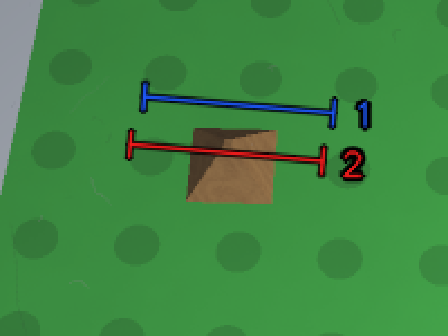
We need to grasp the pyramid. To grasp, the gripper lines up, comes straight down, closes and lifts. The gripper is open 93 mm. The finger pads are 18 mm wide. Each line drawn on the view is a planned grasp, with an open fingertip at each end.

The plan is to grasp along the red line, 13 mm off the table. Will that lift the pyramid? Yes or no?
No
